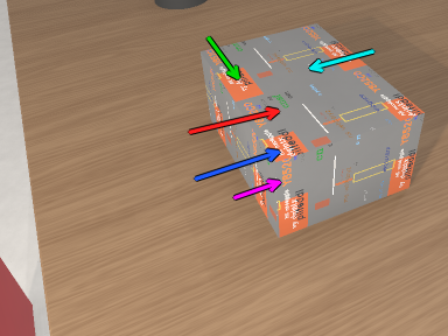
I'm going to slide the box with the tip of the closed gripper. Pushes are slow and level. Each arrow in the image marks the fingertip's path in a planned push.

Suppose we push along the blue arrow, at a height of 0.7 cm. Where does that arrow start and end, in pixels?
From [196, 178] to [277, 152]

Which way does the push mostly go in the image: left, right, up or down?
right

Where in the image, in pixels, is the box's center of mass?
[300, 116]

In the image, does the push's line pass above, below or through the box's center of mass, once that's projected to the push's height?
Through it

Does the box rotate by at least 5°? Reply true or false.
false
